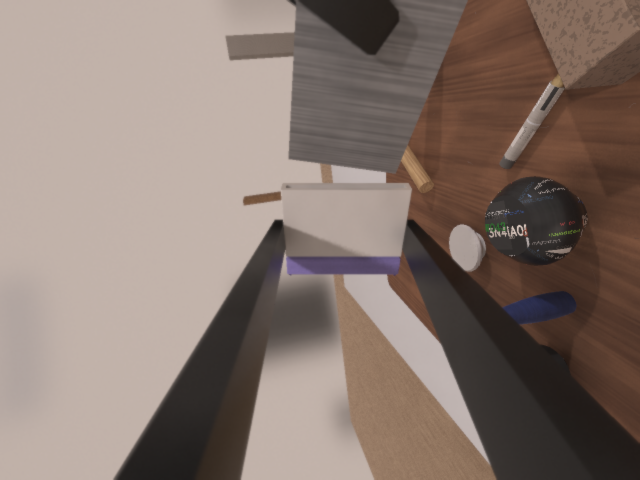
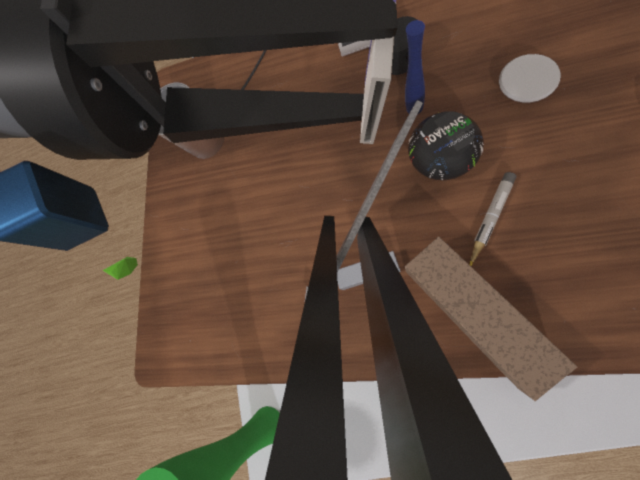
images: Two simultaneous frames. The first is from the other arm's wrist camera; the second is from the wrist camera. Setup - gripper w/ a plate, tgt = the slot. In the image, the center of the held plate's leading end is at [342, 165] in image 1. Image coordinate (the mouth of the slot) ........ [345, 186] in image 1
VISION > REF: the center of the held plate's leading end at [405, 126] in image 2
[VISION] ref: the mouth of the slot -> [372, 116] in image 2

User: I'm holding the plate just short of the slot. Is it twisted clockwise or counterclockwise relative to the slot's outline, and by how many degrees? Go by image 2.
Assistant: Clockwise, 2 degrees.

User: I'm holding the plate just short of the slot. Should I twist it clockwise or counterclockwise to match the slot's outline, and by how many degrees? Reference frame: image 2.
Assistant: Counterclockwise, 2 degrees.

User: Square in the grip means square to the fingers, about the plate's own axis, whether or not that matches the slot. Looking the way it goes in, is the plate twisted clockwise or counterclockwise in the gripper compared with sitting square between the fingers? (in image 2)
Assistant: It's twisted counterclockwise in the gripper.

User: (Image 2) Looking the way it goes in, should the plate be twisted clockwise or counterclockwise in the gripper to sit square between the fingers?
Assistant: It should be twisted clockwise in the gripper.

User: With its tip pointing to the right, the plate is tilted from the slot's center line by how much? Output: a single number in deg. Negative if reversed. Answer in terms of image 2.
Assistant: 22

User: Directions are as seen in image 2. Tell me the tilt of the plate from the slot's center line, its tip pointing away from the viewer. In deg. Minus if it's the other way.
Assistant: -5

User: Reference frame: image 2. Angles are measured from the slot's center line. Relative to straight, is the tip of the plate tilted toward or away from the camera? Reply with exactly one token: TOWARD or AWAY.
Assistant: TOWARD
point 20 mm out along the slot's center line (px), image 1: [347, 137]
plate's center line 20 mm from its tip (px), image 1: [351, 126]
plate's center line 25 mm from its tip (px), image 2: [381, 174]
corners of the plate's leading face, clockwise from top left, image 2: [417, 99], [422, 102], [397, 144], [393, 142]
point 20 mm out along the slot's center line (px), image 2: [369, 157]
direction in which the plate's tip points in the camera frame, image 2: [0.45, -0.89, 0.00]
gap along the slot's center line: 4 mm
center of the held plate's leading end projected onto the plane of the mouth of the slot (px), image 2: [406, 118]
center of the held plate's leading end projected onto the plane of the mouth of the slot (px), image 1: [342, 173]
